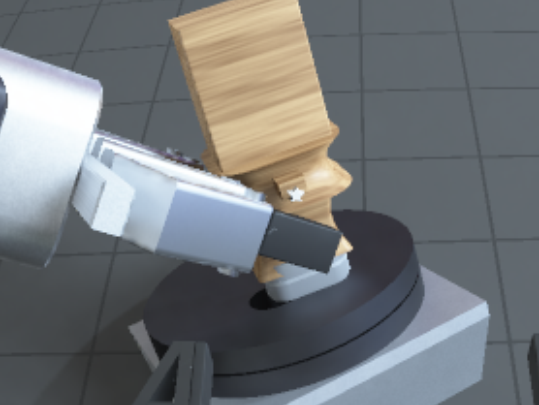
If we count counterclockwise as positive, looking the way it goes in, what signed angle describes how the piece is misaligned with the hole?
-10°
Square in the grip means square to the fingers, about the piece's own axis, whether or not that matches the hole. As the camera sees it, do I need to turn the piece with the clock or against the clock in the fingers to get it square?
against
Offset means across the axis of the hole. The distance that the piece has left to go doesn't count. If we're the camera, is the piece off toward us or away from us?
toward us
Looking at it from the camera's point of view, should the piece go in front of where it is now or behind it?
behind
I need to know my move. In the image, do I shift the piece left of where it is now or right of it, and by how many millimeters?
Left of it, 4 mm
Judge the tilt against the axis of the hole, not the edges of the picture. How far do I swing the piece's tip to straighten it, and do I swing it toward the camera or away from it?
2°, toward the camera
